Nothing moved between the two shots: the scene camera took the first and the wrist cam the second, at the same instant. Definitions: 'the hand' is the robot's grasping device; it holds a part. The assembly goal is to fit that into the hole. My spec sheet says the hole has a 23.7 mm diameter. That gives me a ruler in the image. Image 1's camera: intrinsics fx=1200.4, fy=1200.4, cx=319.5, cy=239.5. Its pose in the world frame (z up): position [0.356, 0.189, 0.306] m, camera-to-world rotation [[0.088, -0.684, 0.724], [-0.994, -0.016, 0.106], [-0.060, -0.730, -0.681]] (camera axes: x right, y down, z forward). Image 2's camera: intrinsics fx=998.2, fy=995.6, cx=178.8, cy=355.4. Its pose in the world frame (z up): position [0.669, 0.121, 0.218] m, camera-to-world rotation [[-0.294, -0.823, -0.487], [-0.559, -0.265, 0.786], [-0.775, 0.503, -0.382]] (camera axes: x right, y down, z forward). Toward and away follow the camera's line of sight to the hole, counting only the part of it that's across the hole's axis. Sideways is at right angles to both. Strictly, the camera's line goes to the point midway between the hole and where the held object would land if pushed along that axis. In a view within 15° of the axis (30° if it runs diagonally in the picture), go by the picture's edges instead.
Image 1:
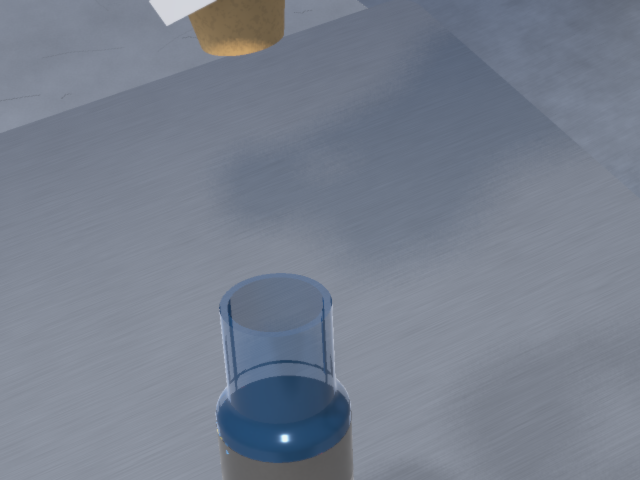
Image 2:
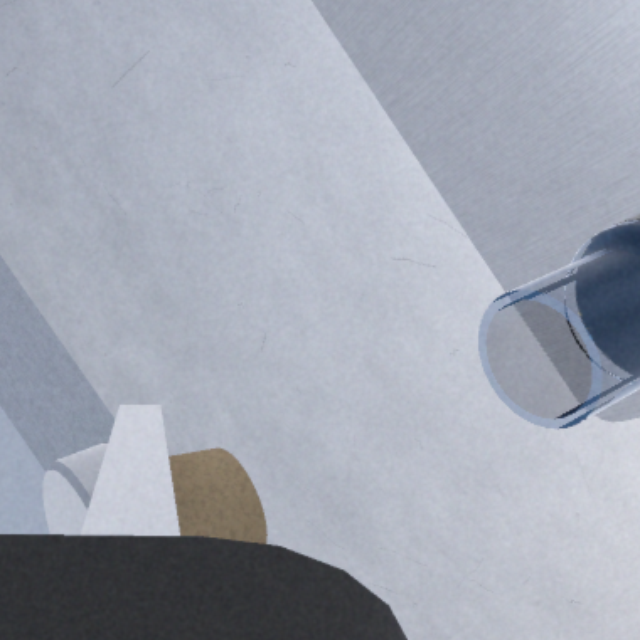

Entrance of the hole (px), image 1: (275, 303)
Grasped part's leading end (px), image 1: (242, 39)
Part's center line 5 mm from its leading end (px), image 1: (238, 17)
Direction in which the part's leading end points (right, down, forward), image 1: [0.14, 0.85, 0.51]
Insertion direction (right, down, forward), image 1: [0.04, 0.85, 0.52]
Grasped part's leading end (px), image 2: (235, 501)
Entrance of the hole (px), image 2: (536, 360)
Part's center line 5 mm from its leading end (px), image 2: (208, 513)
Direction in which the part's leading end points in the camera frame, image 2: [0.87, -0.30, 0.39]
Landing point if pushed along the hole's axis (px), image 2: (523, 358)
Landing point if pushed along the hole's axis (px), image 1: (263, 304)

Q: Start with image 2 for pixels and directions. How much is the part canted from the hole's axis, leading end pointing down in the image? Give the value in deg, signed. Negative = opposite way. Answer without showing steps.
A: 3

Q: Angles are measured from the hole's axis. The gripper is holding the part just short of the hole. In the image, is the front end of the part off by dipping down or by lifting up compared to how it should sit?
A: down

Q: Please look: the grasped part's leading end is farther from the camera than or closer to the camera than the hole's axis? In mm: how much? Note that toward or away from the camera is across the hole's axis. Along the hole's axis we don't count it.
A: Farther, 2.7 mm

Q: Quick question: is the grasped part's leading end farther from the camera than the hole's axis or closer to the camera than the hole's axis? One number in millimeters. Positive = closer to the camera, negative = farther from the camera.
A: -2.7

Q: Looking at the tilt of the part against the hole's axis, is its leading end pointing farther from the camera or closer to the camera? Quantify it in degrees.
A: Closer, 5 degrees

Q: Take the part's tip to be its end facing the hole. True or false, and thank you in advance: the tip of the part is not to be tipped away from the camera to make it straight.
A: False
